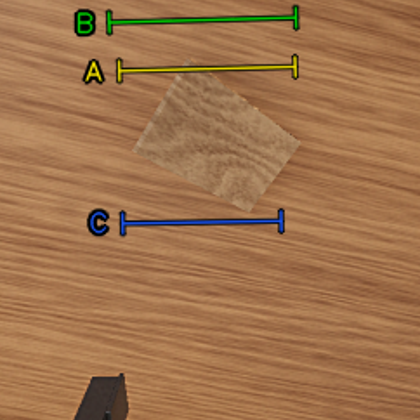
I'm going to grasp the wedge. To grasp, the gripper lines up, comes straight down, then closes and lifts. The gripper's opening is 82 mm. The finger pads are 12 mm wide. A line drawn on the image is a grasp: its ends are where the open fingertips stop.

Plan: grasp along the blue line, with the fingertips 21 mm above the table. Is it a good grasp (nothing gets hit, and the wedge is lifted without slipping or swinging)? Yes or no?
No
